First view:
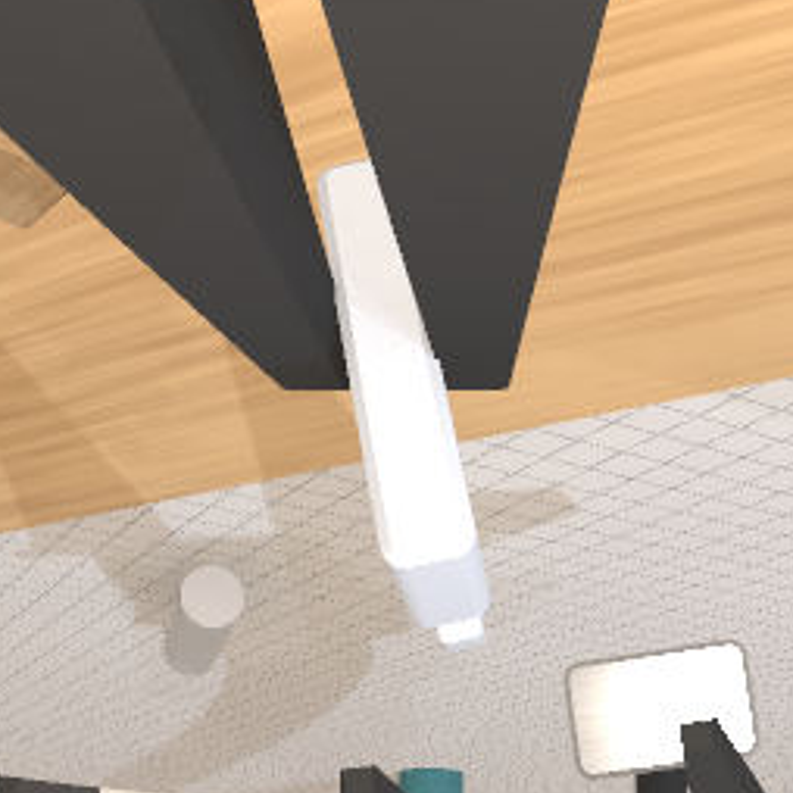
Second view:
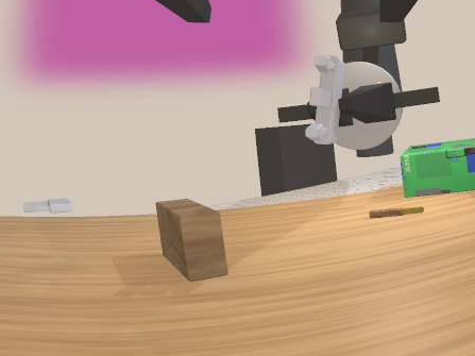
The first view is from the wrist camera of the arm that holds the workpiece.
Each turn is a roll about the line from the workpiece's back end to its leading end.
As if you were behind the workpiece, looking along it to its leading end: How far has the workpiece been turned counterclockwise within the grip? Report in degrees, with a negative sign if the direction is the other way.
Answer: 13
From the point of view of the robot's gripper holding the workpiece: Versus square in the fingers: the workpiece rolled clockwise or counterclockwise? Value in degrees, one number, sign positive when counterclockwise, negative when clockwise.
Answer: 13
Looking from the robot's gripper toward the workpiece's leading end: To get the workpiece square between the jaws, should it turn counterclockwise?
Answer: No
